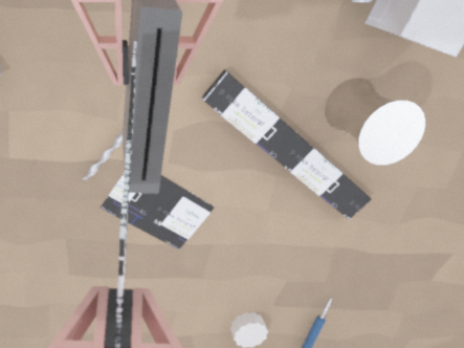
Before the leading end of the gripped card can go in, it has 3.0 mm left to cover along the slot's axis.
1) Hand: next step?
Tilt the gripped card's back end 5° to the right and 4° toward the viewer, pivoting on its tip. Move the gripped card 7.0 mm to the right and 0.9 mm toward the viewer. Then guide it straight in.
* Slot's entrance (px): x=150, y=112
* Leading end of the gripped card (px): x=131, y=121
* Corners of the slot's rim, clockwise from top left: x=157, y=31, x=161, y=31, x=145, y=178, x=141, y=178
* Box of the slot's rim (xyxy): [141, 31, 161, 178]
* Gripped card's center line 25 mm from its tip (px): x=128, y=164
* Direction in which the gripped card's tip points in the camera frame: [-0.01, -0.68, 0.73]
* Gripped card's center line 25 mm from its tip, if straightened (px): x=135, y=158
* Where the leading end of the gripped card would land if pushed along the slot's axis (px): x=131, y=118
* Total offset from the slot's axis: 7.0 mm
